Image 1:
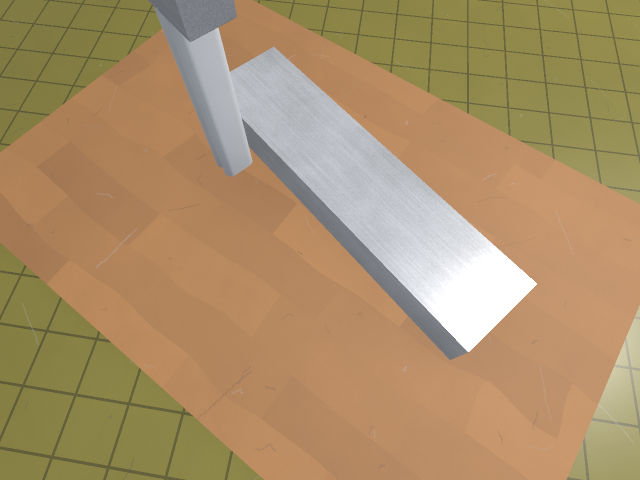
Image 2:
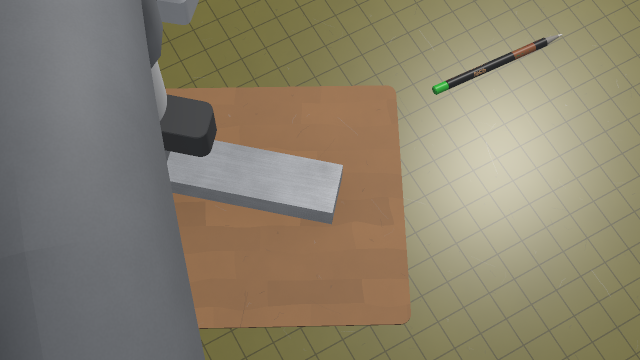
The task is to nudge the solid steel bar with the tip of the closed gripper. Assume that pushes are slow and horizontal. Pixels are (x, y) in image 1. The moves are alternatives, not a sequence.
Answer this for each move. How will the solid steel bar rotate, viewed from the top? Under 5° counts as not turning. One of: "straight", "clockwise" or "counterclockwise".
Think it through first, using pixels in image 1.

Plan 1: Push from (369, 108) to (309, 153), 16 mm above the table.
Center of mass: (351, 185)
Looking along the push, its line passes 26 mm right of the center of mass.
Pushing on the right turns it counterclockwise.
Answer: counterclockwise

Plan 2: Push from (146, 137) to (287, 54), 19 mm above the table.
Center of mass: (351, 185)
Looking along the push, its line passes 84 mm left of the center of mass.
Pushing on the left turns it clockwise.
Answer: clockwise

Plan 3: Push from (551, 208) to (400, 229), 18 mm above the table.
Center of mass: (351, 185)
Looking along the push, its line passes 30 mm left of the center of mass.
Pushing on the left turns it clockwise.
Answer: clockwise
